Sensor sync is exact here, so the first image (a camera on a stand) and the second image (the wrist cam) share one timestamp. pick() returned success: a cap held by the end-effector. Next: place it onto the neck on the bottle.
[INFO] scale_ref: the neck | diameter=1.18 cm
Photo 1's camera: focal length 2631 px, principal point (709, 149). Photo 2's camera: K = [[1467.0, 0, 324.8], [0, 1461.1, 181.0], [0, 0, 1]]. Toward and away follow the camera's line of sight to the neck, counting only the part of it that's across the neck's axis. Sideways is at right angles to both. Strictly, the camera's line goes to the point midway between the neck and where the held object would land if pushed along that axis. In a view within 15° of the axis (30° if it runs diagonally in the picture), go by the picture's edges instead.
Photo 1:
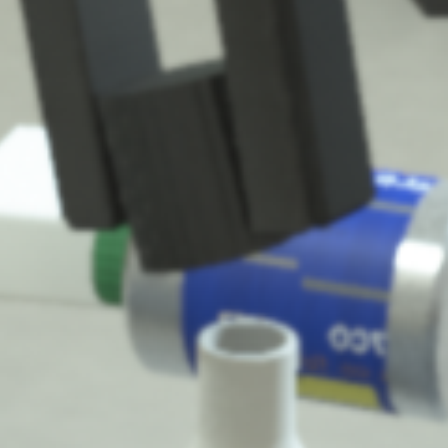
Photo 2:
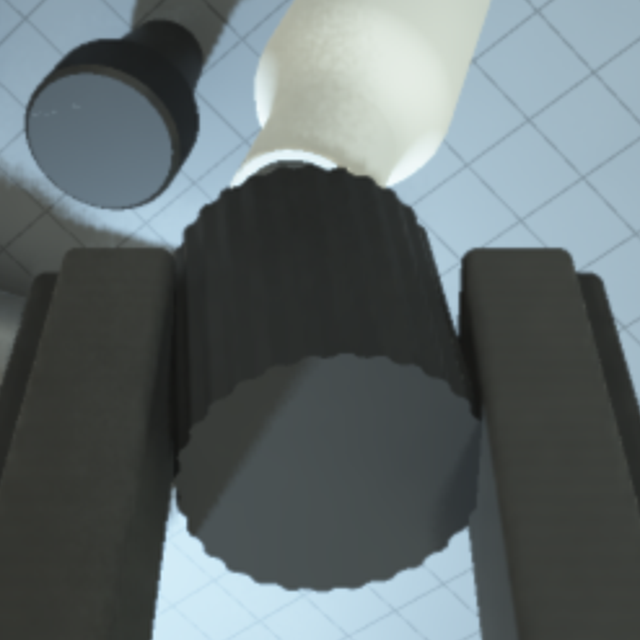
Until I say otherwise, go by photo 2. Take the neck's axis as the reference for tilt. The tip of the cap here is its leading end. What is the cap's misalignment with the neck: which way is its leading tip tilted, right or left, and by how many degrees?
Left, 18 degrees

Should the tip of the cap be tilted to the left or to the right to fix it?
The tip should be tilted to the right.

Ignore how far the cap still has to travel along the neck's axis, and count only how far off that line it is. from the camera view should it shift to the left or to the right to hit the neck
to the left

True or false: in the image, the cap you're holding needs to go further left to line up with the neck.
True

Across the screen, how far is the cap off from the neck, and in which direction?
2.4 mm to the right

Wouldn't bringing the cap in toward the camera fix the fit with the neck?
No
